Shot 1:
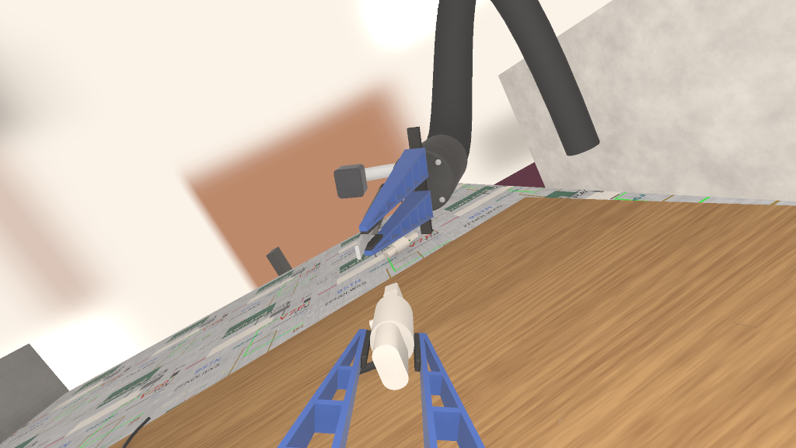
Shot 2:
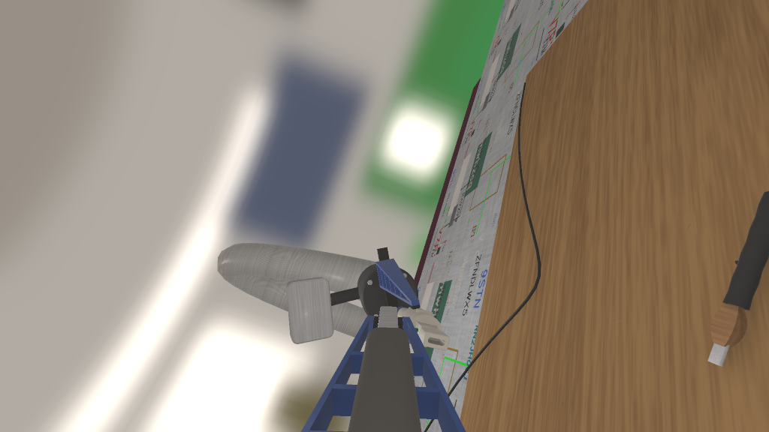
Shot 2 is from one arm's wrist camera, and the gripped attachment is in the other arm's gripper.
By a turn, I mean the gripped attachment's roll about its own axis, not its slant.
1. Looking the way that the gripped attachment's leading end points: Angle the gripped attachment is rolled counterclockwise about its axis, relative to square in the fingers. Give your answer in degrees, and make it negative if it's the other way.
24
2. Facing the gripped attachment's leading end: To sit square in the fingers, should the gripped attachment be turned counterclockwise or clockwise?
Counterclockwise
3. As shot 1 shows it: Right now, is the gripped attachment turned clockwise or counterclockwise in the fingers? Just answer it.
Counterclockwise
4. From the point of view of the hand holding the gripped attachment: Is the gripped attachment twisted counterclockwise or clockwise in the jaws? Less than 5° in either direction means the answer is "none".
Counterclockwise
